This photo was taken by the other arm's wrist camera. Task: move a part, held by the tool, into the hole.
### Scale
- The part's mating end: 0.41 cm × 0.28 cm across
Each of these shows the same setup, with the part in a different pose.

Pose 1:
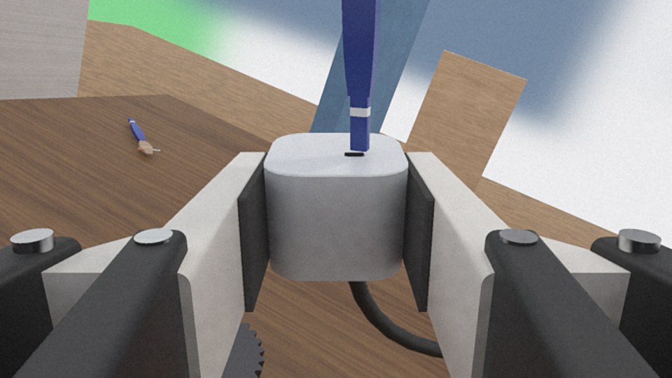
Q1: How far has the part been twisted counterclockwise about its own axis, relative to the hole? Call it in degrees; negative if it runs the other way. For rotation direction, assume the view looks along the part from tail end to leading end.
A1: -22
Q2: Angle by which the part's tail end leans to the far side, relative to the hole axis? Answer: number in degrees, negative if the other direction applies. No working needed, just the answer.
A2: 0

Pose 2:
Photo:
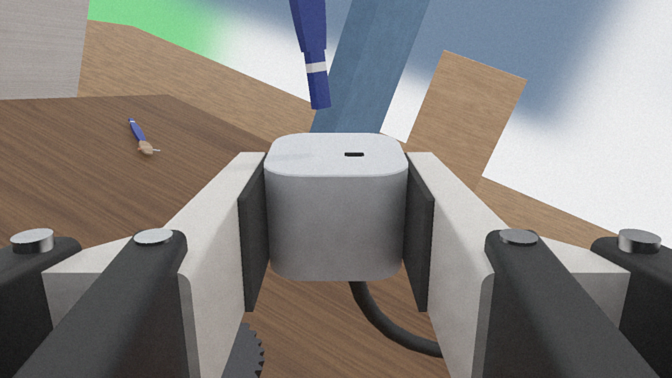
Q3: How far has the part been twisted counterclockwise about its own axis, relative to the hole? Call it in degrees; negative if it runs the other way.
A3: +35
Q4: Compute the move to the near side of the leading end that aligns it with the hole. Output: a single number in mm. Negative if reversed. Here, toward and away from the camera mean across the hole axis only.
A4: +1.3
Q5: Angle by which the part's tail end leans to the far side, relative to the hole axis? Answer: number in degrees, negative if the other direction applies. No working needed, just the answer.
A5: +5

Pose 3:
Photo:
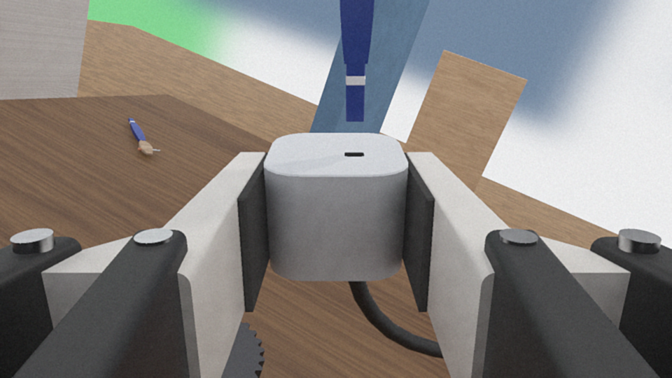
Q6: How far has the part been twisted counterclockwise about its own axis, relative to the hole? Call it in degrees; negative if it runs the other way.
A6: 0
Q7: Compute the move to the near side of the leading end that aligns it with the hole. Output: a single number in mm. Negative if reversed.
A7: 0.0
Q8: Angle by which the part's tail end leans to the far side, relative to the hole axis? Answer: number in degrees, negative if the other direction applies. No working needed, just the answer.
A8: 0

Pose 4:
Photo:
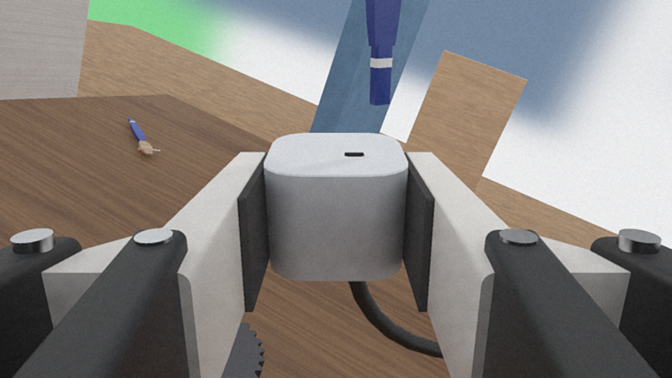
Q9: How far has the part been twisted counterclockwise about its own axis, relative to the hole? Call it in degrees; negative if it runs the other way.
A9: +29
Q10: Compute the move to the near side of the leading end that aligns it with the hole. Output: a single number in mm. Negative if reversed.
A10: +0.9
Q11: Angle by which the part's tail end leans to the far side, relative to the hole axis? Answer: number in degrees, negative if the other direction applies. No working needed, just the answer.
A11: 0

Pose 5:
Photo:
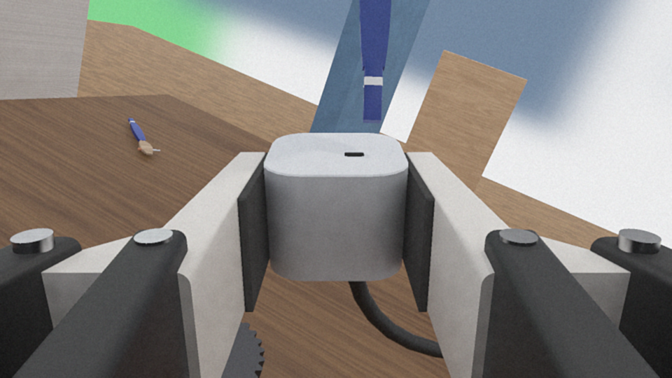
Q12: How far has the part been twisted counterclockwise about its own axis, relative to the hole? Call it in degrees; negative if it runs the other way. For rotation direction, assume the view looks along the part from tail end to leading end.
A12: -1
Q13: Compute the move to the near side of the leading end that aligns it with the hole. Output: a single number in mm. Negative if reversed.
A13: +0.3
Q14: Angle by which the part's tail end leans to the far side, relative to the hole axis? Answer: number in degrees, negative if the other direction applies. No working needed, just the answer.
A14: +29

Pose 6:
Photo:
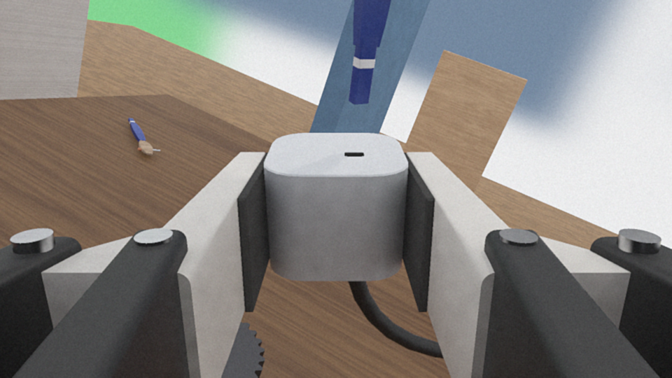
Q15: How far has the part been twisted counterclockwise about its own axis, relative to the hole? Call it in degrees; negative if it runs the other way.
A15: +30
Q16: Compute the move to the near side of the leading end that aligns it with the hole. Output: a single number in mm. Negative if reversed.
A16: +1.8
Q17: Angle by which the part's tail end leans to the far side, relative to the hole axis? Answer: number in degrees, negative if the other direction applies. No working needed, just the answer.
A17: -7

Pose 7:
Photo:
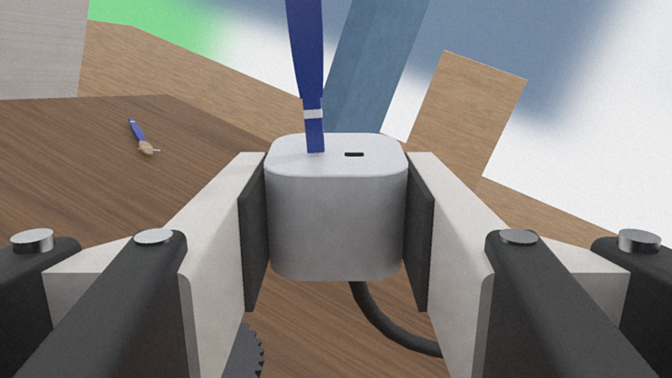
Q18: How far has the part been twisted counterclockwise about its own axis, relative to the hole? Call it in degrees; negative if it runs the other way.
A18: 0
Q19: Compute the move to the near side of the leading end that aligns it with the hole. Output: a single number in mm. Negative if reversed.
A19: +0.2
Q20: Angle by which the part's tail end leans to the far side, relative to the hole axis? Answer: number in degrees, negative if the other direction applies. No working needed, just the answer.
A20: +2
